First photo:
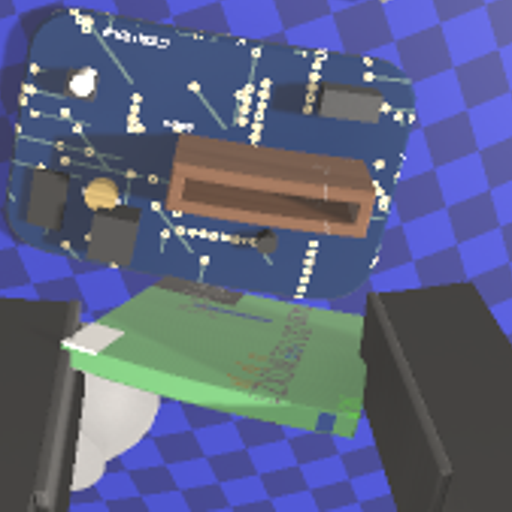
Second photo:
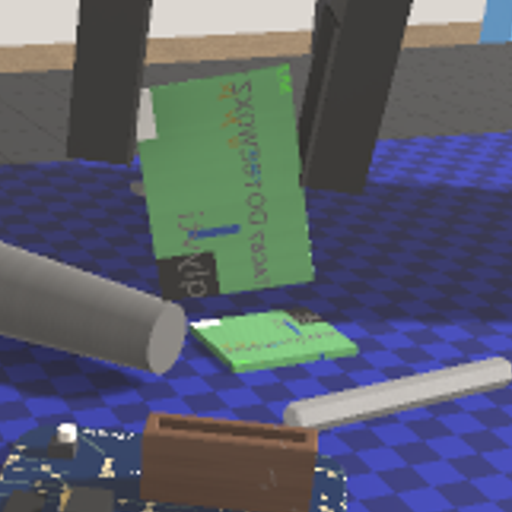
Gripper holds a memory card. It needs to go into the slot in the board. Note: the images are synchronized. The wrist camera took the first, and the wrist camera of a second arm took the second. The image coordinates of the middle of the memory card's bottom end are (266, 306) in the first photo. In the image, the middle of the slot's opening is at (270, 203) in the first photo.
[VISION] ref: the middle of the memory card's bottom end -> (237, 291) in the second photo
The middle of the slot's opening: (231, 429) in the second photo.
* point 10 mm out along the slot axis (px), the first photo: (273, 233)
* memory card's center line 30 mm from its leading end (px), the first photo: (208, 387)
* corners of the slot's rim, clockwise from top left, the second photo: (159, 417), (306, 432), (305, 442), (156, 426)
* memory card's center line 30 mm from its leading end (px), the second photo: (210, 92)
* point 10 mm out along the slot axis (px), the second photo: (236, 377)
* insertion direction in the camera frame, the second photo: [-0.05, 0.83, 0.55]
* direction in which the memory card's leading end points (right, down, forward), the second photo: [0.15, 0.95, 0.28]
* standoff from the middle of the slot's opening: 26.1 mm
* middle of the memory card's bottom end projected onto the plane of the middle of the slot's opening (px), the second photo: (225, 434)
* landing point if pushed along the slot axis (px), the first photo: (261, 215)

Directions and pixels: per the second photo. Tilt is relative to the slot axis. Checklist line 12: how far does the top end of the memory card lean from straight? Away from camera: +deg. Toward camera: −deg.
16°

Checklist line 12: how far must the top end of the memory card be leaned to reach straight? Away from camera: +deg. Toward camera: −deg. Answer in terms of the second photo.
-16°

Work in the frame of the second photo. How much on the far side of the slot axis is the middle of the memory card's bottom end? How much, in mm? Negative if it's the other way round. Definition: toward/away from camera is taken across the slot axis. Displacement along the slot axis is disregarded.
-2.0

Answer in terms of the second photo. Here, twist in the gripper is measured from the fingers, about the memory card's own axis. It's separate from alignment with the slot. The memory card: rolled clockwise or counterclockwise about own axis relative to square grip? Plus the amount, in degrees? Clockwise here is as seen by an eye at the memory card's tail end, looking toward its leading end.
clockwise, 12°

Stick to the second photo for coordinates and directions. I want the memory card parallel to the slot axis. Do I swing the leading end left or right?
left

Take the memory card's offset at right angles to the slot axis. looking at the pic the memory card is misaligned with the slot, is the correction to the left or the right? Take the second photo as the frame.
to the right

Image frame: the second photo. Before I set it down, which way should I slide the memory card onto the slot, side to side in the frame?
Right
